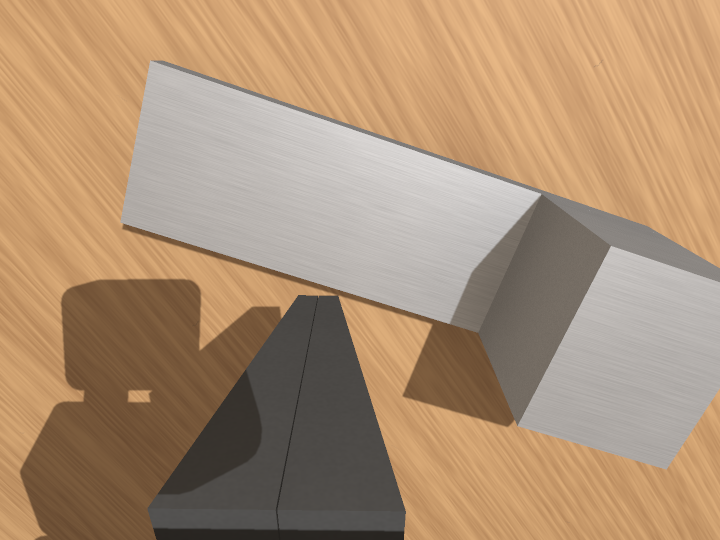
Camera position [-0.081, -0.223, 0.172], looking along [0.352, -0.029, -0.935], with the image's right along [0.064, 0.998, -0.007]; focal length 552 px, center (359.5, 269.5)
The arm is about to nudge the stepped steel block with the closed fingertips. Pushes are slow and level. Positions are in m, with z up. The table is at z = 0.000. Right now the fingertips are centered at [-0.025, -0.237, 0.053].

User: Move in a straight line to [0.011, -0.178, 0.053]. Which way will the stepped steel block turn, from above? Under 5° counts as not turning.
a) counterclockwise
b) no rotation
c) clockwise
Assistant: a

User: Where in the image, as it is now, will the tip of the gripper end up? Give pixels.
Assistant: [562, 428]

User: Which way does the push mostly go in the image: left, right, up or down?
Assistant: right

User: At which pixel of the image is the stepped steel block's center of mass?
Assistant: [498, 273]

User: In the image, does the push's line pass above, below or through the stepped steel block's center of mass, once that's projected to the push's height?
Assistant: Below it

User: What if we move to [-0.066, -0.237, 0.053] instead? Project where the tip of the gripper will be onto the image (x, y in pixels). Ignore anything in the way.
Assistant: [301, 141]

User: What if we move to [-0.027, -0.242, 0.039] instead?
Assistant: [303, 287]

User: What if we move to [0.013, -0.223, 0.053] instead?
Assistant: [385, 445]

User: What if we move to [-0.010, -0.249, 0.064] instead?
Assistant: [271, 398]

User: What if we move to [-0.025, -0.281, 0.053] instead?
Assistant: [136, 327]
